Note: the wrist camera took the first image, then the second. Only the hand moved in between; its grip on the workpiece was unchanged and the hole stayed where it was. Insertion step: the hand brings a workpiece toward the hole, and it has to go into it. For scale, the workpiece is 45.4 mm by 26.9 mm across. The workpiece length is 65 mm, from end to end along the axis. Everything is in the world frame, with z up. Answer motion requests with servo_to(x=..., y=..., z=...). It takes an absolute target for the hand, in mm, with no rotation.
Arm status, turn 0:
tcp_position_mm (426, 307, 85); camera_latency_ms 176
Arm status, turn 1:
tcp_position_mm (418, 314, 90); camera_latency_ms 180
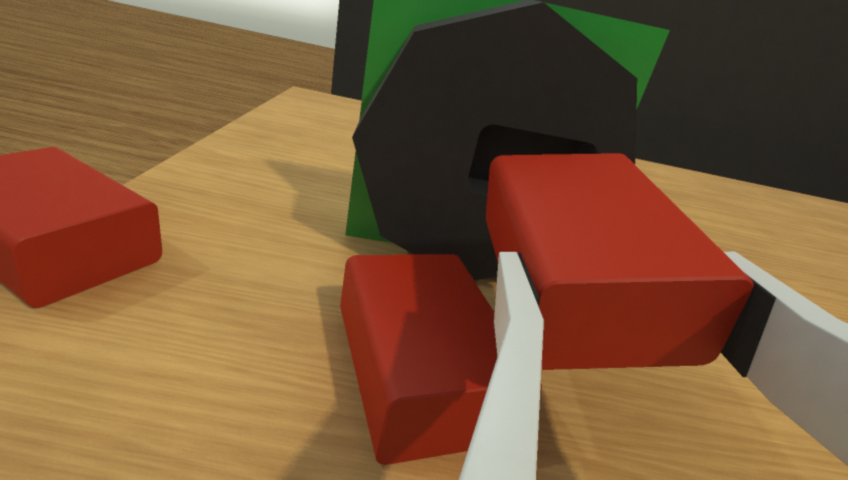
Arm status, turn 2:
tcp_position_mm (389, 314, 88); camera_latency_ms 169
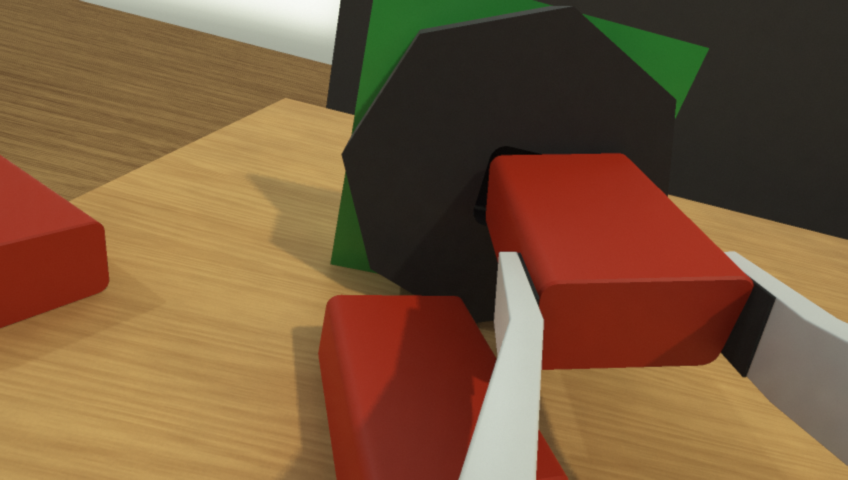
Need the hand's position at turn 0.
(426, 307, 85)
